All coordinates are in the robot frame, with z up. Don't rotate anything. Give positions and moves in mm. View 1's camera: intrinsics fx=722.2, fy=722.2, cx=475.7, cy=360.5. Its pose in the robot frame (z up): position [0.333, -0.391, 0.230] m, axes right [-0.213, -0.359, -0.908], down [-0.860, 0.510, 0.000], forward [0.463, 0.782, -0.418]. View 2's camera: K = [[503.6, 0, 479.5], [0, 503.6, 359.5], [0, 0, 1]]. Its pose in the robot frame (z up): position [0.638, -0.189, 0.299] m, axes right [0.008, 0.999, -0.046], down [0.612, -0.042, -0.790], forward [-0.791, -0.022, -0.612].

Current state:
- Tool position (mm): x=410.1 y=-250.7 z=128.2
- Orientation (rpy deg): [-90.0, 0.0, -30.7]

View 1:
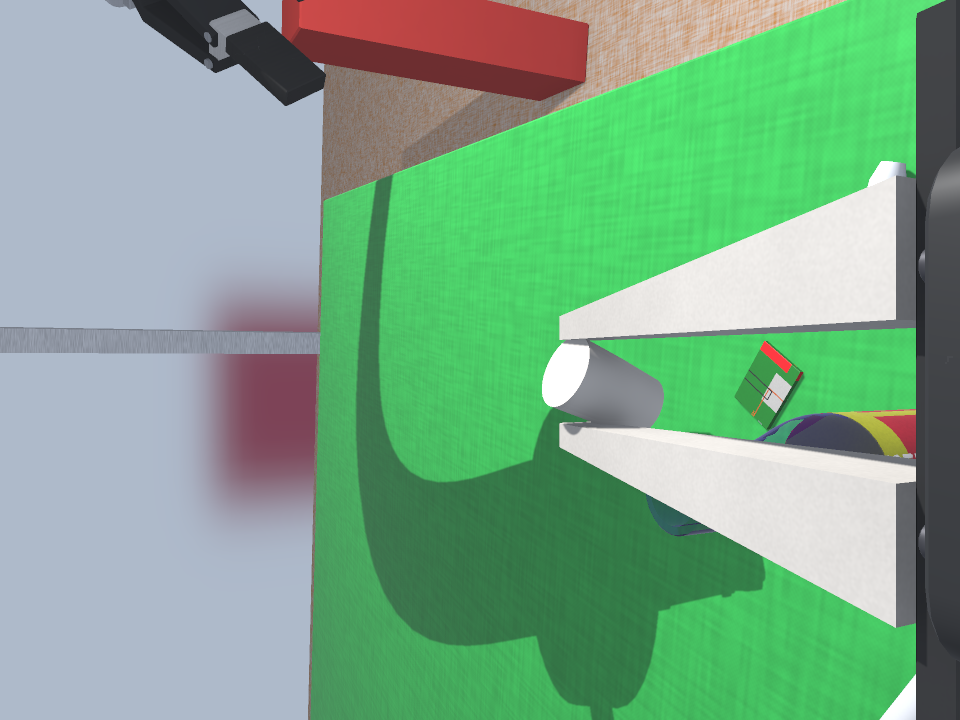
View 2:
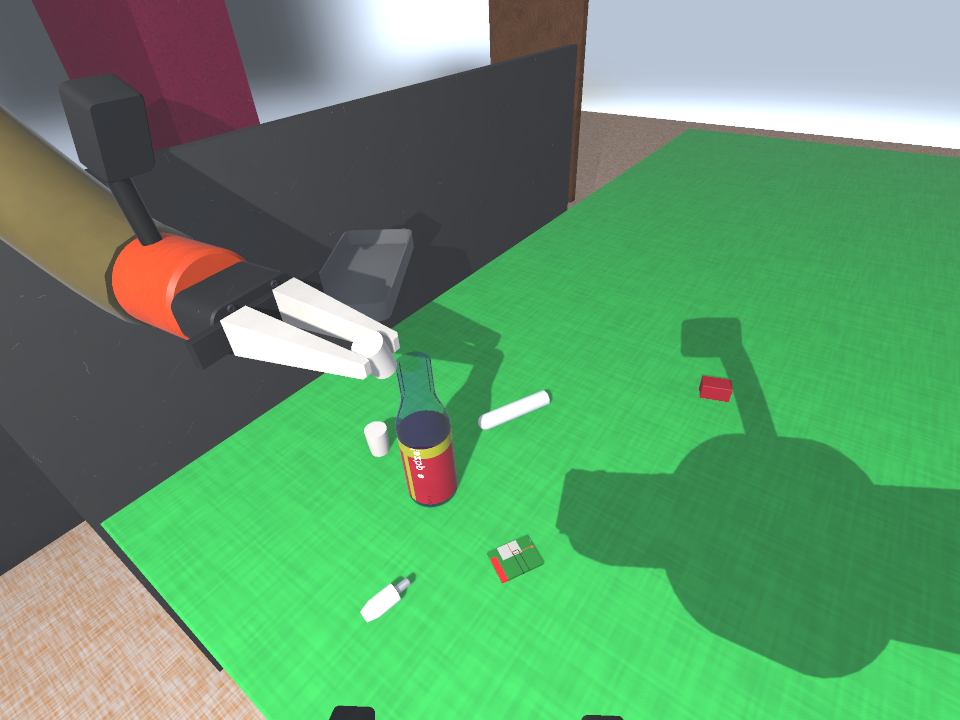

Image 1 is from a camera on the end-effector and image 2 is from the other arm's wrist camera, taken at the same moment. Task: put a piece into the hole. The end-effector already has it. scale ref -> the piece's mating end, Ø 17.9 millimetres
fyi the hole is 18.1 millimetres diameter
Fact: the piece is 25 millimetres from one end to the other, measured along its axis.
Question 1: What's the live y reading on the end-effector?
-250.7
